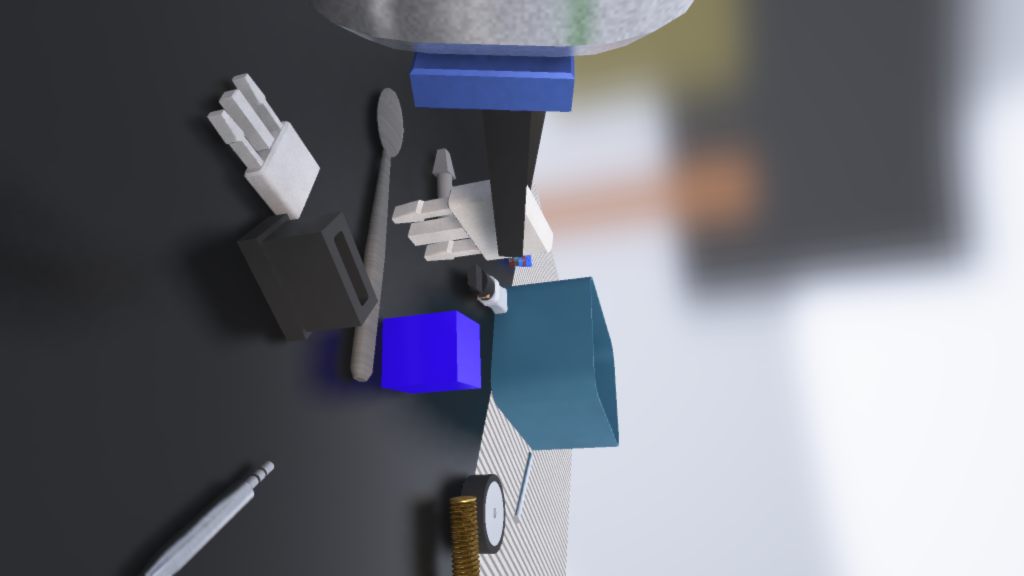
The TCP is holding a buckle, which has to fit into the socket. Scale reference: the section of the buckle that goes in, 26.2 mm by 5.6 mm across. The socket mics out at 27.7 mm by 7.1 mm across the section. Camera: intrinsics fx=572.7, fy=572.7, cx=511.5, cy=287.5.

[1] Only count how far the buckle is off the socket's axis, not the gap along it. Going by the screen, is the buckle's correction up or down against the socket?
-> The correction is down on the screen.

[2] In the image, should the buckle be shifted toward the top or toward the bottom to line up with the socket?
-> Toward the bottom

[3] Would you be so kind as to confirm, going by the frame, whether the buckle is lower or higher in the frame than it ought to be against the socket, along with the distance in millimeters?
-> Higher, 9 mm

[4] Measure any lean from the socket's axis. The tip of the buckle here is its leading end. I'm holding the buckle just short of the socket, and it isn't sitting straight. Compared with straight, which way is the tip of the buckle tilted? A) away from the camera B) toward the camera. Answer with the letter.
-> A

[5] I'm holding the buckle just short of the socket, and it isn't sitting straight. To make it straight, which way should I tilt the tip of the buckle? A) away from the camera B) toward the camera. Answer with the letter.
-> B

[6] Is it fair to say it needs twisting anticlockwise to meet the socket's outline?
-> No

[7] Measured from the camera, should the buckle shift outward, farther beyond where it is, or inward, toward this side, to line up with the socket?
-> Outward
